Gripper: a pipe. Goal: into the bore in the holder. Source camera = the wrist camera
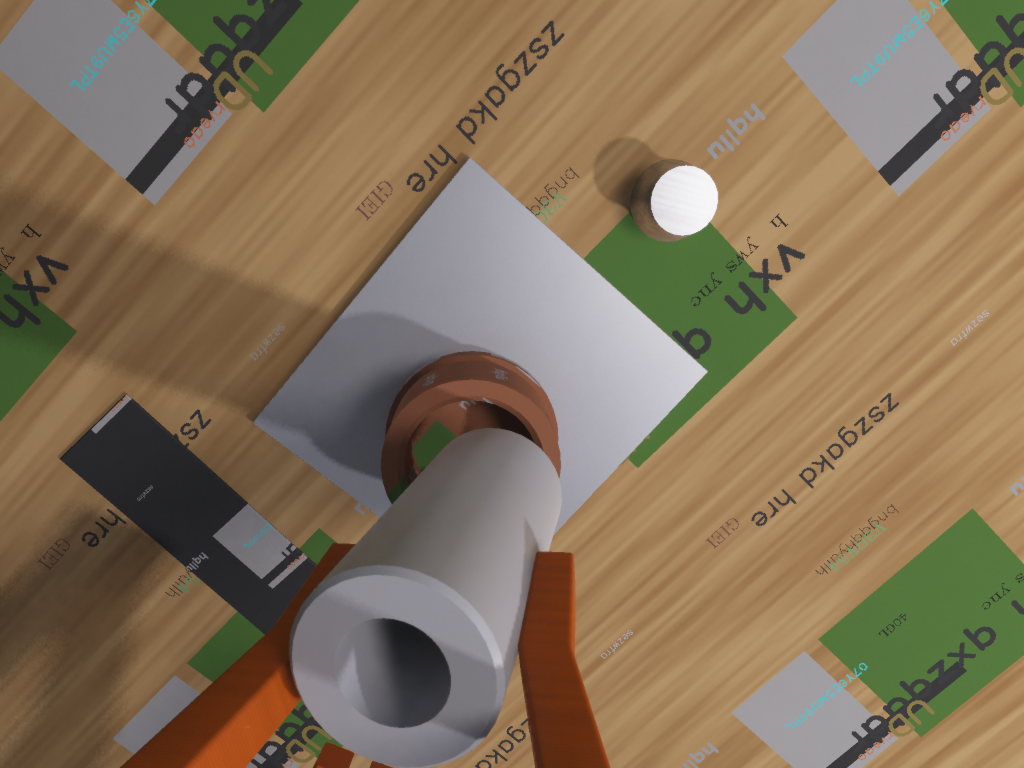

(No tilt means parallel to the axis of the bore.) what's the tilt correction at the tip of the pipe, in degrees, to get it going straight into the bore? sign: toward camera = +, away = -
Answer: +2°
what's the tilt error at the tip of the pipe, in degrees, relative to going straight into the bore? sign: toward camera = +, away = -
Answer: -2°
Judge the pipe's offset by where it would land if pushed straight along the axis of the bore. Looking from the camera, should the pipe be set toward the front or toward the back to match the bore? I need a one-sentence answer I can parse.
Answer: It should be set toward the front.
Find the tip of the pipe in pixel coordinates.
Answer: (494, 493)
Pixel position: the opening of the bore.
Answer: (471, 466)
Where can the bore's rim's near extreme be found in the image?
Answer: (470, 402)
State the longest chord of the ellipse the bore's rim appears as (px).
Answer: 135 px
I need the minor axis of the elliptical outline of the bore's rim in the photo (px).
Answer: 125 px
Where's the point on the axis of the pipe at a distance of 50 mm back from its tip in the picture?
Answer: (448, 573)
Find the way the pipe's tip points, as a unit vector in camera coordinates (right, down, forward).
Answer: [0.18, -0.21, 0.96]
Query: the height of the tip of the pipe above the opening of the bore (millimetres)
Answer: 12 mm
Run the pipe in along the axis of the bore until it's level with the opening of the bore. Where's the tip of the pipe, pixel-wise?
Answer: (493, 478)
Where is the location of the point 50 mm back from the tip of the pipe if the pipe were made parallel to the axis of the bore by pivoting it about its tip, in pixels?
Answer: (498, 582)
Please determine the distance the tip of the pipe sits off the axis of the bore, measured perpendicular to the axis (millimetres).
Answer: 8 mm
